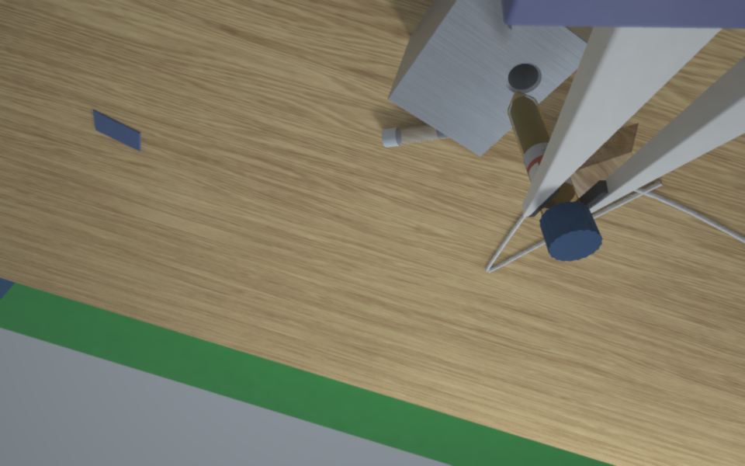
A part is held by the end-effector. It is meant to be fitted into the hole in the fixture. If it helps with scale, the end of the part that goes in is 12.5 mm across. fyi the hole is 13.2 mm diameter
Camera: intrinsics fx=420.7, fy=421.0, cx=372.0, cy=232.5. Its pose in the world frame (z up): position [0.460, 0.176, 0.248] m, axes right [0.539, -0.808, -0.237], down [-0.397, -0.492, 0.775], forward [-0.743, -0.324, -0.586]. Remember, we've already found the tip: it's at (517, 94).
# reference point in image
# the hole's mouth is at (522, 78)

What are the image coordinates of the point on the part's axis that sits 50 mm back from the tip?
(545, 169)
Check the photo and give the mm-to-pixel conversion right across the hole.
2.3
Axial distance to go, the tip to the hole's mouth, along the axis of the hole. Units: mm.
13 mm
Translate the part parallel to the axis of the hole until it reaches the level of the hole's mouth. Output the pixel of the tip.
(518, 77)
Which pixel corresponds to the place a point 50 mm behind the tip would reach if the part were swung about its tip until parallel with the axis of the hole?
(512, 173)
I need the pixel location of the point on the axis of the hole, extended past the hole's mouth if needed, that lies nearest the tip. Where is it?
(522, 95)
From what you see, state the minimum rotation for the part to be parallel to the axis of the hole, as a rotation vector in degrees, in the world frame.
[-9, -10, 0]
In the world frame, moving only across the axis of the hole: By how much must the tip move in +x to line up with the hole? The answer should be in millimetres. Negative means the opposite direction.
1
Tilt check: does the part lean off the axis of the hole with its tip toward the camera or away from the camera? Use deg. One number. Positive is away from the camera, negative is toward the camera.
0
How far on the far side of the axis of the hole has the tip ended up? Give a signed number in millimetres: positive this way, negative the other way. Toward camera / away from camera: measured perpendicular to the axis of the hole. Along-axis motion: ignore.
-1
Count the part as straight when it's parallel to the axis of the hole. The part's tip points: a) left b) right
a
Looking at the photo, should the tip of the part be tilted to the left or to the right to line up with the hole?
To the right.
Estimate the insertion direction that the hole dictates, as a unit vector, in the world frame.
[0.00, 0.00, -1.00]
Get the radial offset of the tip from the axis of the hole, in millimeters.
2 mm
